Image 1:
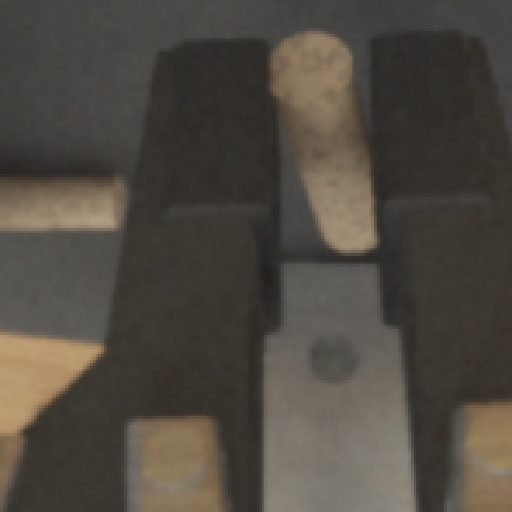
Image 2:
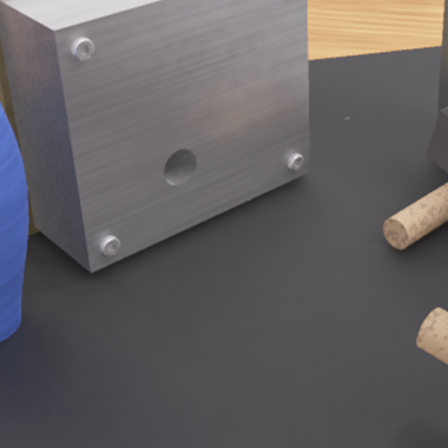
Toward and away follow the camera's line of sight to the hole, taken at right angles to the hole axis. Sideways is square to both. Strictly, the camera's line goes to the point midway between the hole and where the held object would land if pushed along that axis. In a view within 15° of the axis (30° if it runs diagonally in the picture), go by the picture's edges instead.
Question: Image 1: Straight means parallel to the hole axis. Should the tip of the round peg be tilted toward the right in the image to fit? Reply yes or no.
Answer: no

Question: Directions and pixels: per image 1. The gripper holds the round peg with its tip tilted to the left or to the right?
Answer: The tip is tilted to the right.

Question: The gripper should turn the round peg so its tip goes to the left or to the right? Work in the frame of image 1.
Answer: So the tip goes to the left.

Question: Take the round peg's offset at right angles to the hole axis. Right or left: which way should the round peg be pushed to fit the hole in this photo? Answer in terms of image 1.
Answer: It should be pushed to the left.

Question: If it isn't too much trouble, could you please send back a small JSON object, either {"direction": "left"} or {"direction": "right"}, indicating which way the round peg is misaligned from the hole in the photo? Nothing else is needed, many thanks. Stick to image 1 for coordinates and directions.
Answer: {"direction": "right"}

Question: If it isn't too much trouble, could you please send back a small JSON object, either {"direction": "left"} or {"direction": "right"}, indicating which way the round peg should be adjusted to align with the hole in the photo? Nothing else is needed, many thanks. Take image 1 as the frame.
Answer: {"direction": "left"}

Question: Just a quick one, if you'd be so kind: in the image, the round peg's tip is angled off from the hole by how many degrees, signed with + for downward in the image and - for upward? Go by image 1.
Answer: +6°

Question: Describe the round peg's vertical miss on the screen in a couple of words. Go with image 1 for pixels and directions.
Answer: Too far down

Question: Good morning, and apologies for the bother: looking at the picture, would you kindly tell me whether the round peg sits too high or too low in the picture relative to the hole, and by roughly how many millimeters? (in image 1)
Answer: Too low, by 2.0 mm

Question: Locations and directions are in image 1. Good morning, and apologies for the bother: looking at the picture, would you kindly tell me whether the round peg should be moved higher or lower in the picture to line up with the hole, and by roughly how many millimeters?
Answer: Higher, by 2.0 mm
